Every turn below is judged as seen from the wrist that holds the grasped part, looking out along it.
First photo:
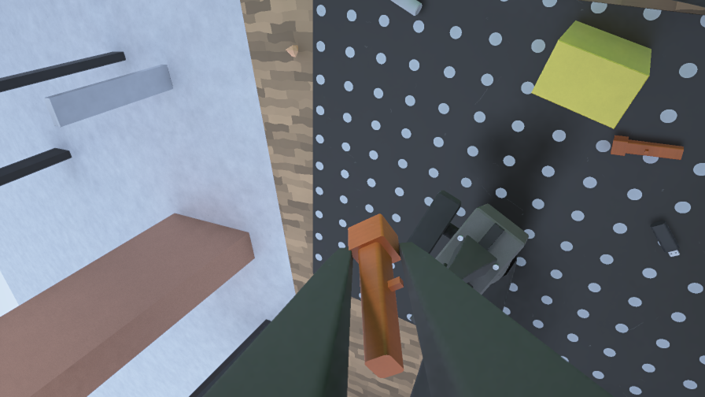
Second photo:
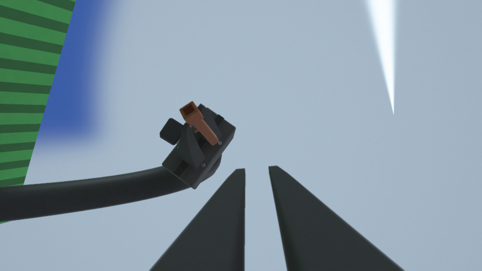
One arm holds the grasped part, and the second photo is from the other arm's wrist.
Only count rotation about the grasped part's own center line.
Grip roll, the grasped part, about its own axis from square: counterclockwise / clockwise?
counterclockwise

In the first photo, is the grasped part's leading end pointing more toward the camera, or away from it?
away

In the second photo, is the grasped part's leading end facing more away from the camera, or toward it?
toward

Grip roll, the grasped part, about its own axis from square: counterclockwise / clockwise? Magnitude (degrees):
counterclockwise, 26 degrees
